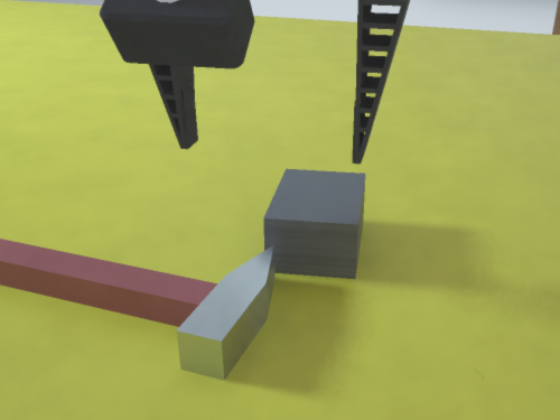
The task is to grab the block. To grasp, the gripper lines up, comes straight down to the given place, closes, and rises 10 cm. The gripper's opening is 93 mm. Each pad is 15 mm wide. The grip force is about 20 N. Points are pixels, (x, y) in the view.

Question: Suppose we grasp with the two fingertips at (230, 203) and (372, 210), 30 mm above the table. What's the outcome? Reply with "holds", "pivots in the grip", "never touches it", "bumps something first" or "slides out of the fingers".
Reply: holds
